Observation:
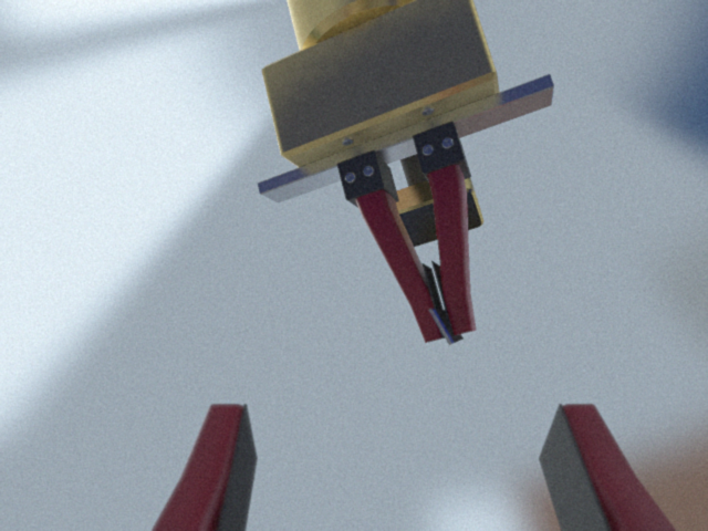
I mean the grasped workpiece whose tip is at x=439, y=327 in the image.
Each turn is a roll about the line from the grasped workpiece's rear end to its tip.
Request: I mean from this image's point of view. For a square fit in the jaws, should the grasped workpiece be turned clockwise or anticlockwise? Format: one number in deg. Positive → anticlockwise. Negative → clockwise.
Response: -15
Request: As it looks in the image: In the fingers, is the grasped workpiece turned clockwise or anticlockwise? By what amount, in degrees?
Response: 15 degrees anticlockwise
